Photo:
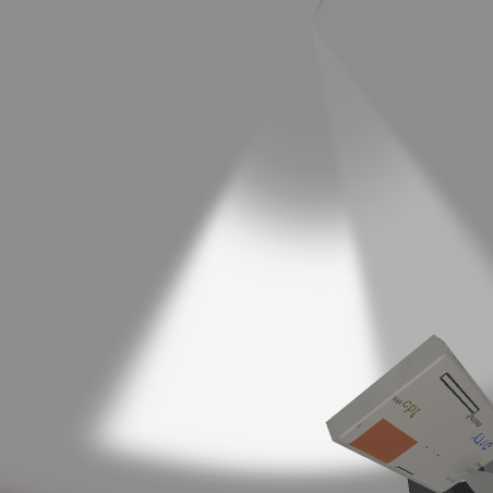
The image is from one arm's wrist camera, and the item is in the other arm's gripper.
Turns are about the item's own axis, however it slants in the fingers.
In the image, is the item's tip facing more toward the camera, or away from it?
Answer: Toward
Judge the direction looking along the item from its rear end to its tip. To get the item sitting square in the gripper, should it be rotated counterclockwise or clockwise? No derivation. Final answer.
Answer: Counterclockwise
